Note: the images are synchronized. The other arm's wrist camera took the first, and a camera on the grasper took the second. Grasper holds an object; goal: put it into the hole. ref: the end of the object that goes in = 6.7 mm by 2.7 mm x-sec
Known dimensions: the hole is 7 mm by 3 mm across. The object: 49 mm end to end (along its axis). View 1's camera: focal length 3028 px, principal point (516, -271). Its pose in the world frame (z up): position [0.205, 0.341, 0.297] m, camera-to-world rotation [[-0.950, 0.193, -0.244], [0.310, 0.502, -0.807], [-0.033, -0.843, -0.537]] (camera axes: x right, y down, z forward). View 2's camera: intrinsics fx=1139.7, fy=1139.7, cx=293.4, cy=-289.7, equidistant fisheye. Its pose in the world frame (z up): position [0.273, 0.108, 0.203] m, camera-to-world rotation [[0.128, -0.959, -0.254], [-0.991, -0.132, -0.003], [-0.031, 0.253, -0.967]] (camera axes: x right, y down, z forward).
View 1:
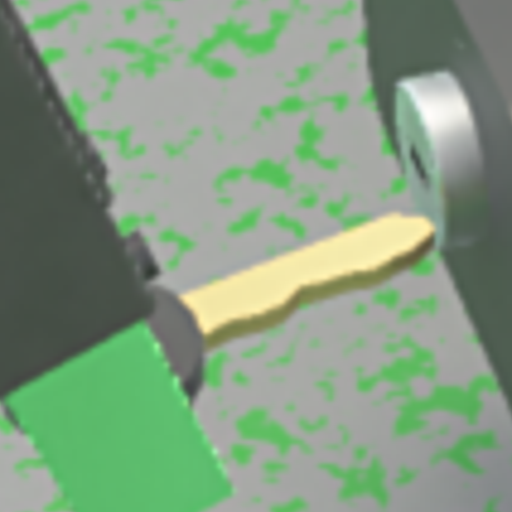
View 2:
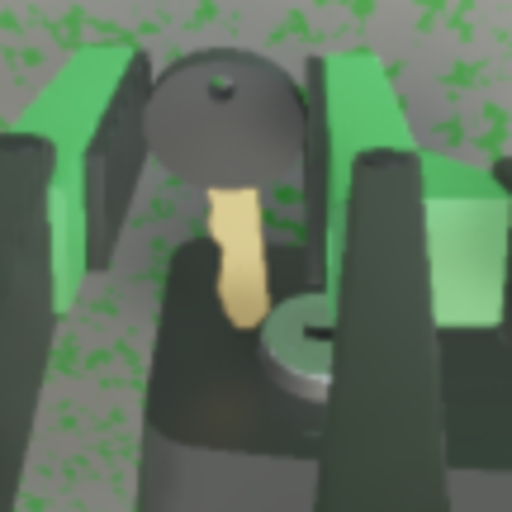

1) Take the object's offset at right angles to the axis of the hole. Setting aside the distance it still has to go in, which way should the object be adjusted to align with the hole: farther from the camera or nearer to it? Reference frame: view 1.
Farther
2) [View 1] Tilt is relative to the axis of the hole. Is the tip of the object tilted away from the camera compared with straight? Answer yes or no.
yes
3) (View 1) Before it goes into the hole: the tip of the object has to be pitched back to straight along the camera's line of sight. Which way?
Toward the lens
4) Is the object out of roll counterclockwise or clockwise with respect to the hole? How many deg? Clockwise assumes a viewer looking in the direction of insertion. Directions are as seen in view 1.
Hard to tell from this view: somewhere between 6° clockwise and 25° counterclockwise. I'd look again from closer, or from another side.
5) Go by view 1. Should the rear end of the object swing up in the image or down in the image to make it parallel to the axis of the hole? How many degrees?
Up, 7°
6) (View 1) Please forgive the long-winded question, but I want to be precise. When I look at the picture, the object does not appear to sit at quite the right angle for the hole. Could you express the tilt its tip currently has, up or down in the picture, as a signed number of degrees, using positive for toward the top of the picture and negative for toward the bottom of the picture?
+7°
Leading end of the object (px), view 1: (430, 232)
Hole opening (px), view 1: (419, 165)
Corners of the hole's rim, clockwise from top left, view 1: (409, 135), (427, 175), (428, 196), (411, 156)
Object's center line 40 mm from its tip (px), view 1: (81, 369)
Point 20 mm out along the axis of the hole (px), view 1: (243, 207)
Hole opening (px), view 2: (325, 334)
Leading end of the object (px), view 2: (246, 321)
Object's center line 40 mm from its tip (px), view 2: (224, 109)
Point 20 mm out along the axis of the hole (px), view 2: (345, 241)
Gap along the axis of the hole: 2.3 mm
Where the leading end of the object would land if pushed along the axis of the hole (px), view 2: (244, 331)
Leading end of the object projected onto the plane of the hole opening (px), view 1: (451, 227)
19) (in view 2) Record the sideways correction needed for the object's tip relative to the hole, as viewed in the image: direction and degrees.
Left, 10°
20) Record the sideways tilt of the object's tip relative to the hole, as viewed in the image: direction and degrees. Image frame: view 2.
Right, 10°
